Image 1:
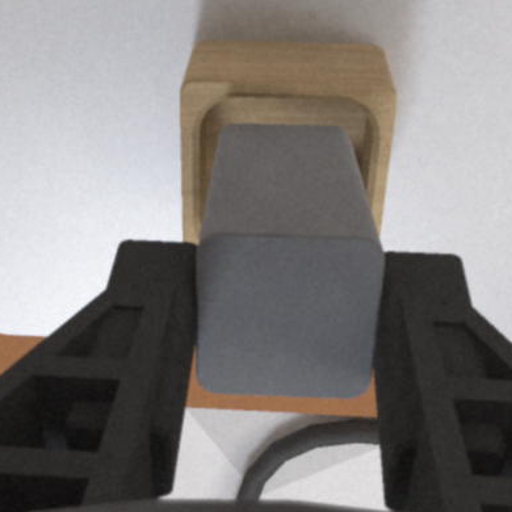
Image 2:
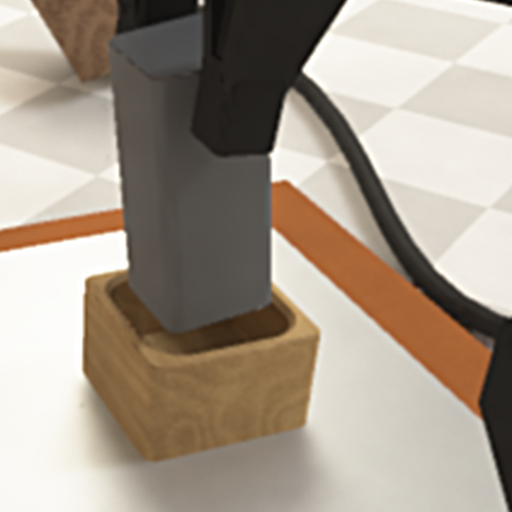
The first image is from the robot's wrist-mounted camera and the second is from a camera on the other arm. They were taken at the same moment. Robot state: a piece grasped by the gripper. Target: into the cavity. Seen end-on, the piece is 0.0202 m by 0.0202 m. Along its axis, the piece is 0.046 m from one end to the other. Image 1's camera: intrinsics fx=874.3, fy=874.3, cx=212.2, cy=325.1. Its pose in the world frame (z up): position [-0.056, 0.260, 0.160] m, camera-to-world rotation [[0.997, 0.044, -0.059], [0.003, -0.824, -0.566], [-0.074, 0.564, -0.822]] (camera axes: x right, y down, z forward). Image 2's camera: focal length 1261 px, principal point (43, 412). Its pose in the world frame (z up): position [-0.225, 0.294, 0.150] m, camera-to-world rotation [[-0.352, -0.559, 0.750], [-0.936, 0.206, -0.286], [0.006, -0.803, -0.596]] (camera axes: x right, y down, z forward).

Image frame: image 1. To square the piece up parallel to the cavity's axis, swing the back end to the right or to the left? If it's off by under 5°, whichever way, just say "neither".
neither

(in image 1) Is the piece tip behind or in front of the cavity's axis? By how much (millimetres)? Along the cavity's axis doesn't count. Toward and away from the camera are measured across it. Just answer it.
In front, 0.3 mm

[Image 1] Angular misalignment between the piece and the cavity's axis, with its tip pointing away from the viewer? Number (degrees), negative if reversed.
7

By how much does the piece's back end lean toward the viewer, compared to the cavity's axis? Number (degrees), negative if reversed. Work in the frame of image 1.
7
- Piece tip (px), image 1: (281, 187)
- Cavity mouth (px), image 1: (283, 182)
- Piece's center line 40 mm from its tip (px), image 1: (285, 296)
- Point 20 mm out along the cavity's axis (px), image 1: (282, 243)
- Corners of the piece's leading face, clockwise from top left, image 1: (218, 122), (351, 125), (340, 249), (216, 245)
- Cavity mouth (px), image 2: (198, 303)
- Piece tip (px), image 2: (198, 292)
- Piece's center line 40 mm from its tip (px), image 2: (189, 80)
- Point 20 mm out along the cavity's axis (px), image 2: (208, 202)
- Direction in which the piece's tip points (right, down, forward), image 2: [0.11, 0.78, 0.62]
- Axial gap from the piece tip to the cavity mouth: 2.5 mm
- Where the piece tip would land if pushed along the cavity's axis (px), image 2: (197, 304)
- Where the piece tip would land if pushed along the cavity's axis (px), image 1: (281, 180)
